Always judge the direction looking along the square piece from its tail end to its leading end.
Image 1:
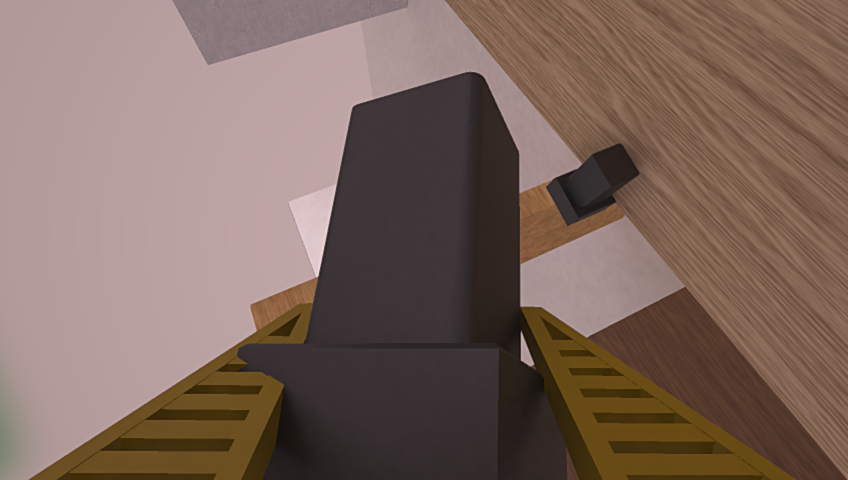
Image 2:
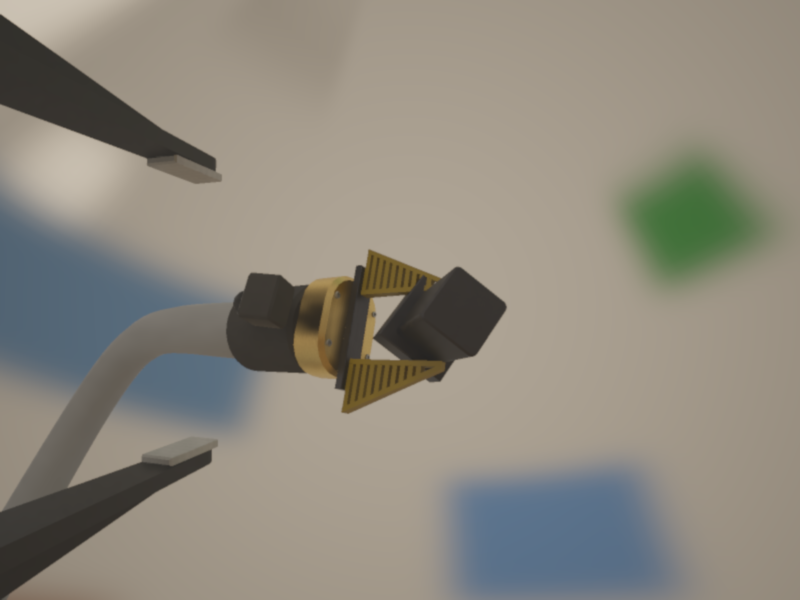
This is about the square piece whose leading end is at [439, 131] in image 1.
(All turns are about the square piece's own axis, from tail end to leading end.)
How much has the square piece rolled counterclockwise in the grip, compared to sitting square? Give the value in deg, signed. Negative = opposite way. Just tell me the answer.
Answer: +27.8
